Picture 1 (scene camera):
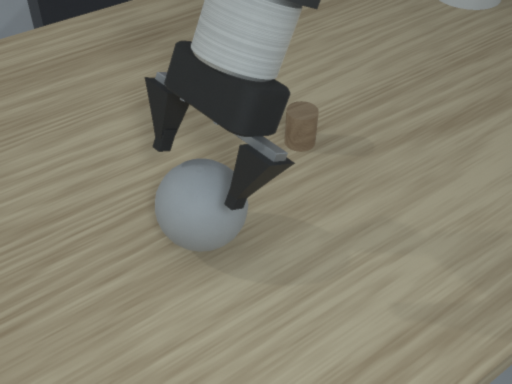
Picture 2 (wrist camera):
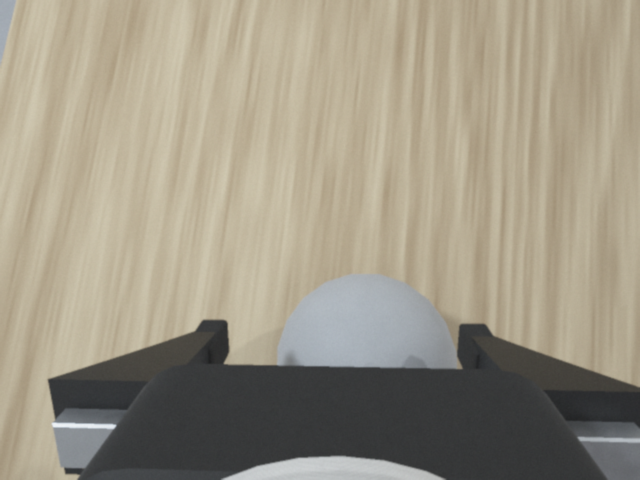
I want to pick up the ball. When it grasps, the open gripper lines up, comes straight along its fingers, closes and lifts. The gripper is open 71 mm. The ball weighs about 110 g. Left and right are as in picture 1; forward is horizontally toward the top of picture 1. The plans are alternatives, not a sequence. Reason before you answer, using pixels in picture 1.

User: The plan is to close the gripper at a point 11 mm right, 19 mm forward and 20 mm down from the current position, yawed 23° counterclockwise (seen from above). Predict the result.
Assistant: Open fingertips: (171, 166) and (258, 194)
Their height above the table: 55 mm
Way in: clear.
The fingers overlap it by 13 mm from their tips.
They meet a corner or a slope.
That's too steep for friction to hold.
Answer: It slips out of the fingers as they lift.

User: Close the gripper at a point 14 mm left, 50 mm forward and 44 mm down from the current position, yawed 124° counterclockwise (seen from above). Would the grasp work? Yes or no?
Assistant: Open fingertips: (171, 206) and (198, 149)
Their height above the table: 31 mm
Way in: a finger hits the ball at (161, 183).
Answer: No
